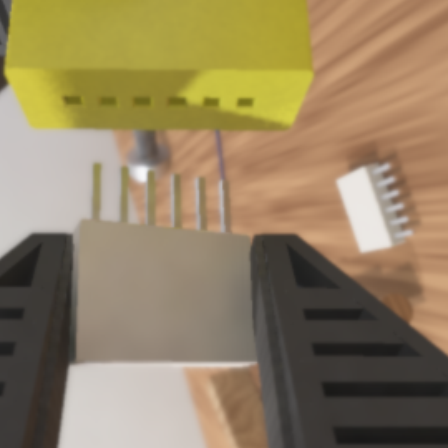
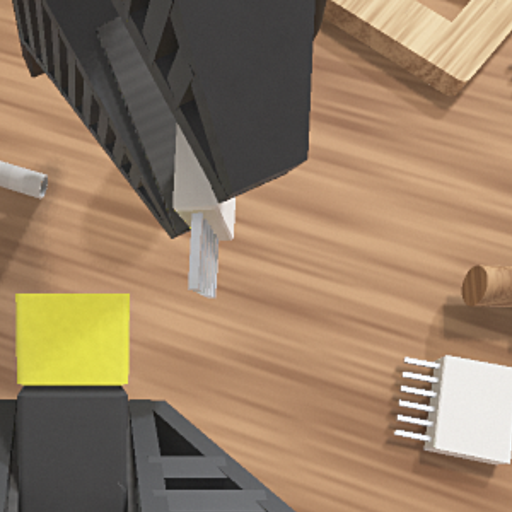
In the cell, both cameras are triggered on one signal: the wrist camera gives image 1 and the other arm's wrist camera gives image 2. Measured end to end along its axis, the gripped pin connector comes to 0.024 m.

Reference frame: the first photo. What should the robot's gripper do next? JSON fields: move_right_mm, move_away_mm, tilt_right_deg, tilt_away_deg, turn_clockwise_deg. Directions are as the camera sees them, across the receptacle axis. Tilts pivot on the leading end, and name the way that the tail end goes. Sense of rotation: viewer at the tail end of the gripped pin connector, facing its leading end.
{"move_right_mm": -0.4, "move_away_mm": -16.0, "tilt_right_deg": -1, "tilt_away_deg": -1, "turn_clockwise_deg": -20}
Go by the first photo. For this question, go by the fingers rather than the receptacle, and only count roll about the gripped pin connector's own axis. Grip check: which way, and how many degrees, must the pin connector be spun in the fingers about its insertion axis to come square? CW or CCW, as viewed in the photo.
CCW 20°
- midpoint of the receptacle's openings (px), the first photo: [160, 102]
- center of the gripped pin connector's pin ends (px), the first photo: [163, 173]
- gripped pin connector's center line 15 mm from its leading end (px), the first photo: [164, 287]
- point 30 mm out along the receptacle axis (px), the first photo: [157, 413]
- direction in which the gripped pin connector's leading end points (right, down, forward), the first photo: [-0.02, -0.96, 0.28]
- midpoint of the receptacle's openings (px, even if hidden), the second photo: [72, 297]
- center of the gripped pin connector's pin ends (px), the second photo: [203, 294]
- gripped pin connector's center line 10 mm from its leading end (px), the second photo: [208, 209]
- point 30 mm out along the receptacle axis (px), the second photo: [72, 29]
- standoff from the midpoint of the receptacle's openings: 0.4 mm
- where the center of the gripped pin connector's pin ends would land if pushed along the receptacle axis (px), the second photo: [203, 297]
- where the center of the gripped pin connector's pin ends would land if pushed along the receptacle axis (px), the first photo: [163, 170]
